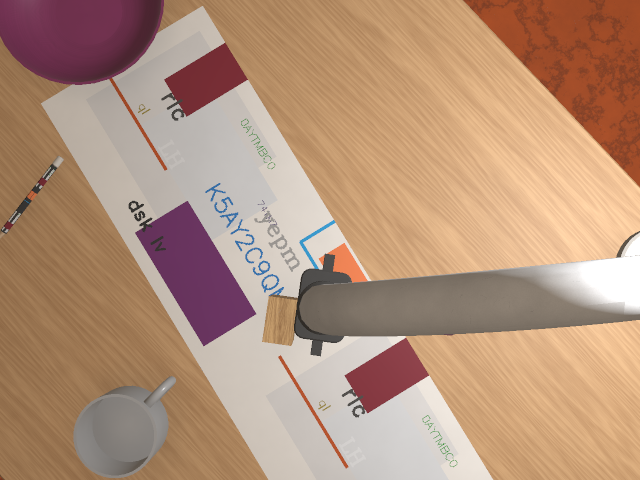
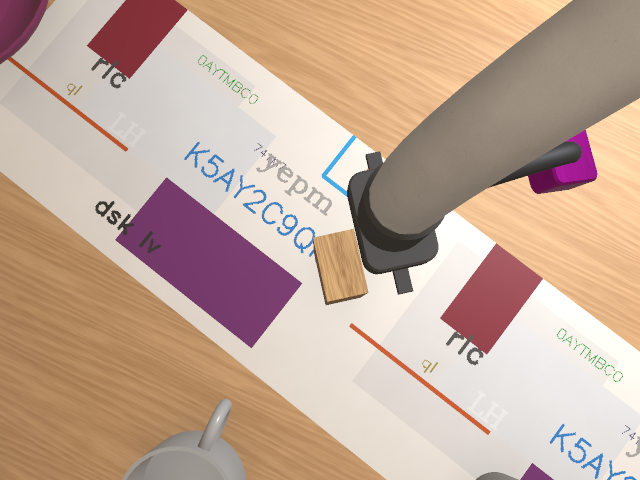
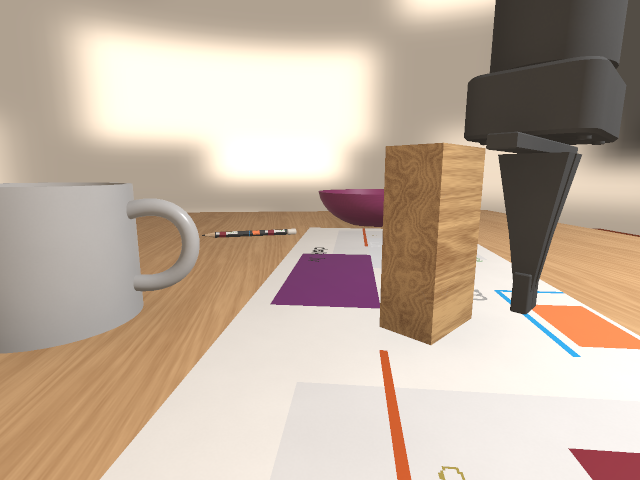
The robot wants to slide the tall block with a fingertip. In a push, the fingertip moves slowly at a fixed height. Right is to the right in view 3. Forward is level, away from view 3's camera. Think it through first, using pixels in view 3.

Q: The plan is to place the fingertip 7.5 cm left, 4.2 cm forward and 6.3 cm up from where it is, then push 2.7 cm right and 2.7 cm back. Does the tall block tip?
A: Center of mass: (431, 238)
Path: (370, 183) to (428, 184)
The push is 7.6 cm up, and the edge of the base is 1.5 cm past the center of mass.
Tipping takes table friction over about 0.2, and most tables have more.
Answer: Yes.
